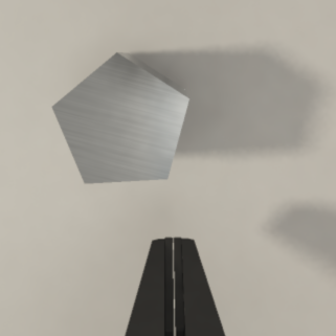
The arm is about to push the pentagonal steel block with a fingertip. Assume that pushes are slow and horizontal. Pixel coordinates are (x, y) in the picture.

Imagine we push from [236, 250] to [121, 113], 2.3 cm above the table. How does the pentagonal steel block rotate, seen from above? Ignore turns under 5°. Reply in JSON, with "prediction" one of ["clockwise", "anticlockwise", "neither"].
{"prediction": "neither"}
